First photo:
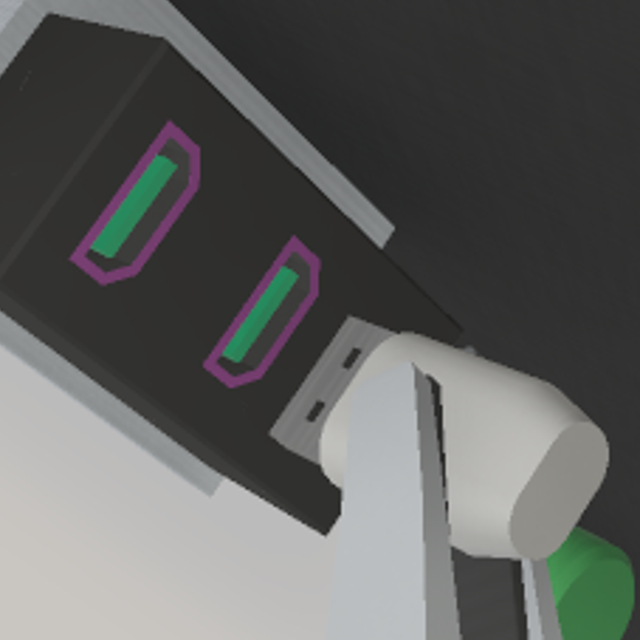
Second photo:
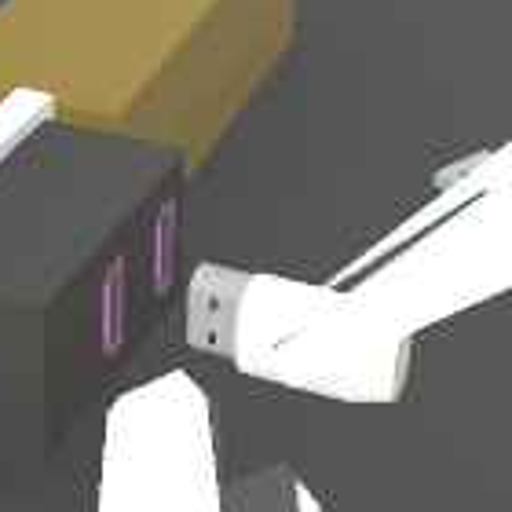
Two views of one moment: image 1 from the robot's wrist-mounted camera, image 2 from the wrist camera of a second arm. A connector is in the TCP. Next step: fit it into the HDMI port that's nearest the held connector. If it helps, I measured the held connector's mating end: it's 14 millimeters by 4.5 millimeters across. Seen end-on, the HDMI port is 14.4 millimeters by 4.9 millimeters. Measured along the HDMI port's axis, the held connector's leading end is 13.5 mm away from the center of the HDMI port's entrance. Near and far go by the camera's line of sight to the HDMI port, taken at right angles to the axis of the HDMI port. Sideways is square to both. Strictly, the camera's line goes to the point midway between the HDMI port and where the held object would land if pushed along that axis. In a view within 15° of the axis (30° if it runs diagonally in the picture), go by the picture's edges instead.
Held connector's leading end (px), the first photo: (321, 385)
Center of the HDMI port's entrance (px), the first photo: (269, 318)
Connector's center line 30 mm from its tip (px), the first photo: (531, 478)
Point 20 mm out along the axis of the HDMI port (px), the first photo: (384, 369)
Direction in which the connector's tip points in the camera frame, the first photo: [-0.59, -0.23, 0.77]
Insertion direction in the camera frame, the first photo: [-0.58, -0.25, 0.77]
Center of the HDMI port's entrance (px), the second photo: (112, 310)
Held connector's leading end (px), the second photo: (192, 307)
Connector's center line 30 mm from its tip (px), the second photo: (379, 356)
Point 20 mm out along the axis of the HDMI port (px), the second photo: (231, 339)
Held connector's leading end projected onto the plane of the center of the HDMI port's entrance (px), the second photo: (112, 287)
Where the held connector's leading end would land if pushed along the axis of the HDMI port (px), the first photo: (246, 349)
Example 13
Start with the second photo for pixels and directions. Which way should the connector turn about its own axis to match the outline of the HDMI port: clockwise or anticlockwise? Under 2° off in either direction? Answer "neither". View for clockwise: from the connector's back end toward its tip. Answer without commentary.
neither
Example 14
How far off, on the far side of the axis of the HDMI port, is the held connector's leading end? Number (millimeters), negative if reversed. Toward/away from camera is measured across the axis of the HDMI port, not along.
-2
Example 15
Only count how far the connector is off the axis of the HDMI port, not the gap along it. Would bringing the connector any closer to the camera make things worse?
Yes
